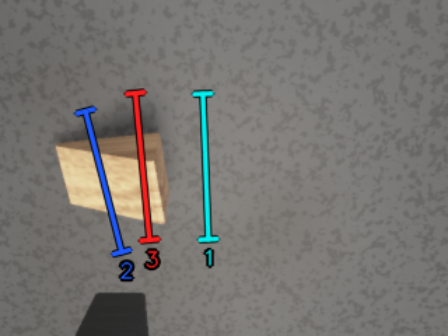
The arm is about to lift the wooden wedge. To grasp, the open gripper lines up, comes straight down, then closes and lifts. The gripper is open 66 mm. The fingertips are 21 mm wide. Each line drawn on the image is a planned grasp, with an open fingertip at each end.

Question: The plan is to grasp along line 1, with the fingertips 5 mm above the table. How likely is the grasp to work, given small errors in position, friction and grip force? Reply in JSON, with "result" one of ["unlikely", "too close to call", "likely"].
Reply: {"result": "unlikely"}
